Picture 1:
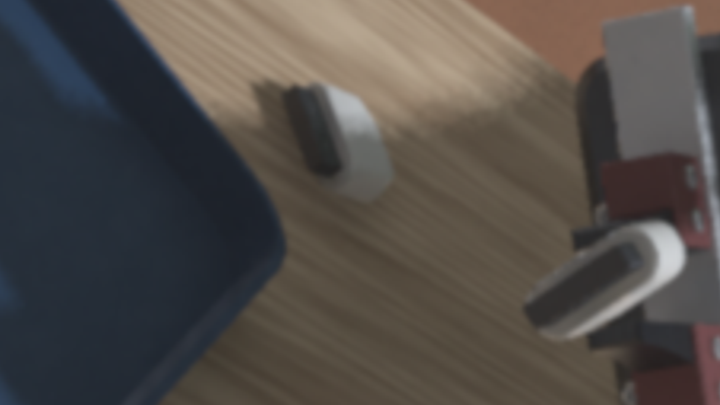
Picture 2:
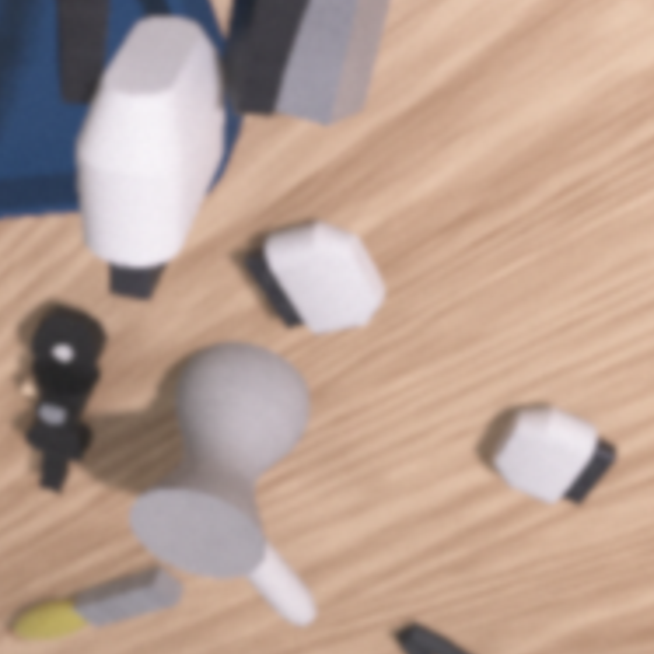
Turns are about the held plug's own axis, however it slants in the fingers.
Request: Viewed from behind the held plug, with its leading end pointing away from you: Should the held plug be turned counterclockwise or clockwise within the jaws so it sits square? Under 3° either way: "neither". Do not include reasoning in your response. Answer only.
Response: counterclockwise
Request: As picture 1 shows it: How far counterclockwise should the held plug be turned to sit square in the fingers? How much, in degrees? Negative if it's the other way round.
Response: -21
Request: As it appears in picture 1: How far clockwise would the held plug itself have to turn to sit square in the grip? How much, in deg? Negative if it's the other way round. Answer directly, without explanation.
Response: 21
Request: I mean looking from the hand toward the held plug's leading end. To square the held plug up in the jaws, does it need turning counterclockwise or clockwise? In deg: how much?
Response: 21° counterclockwise
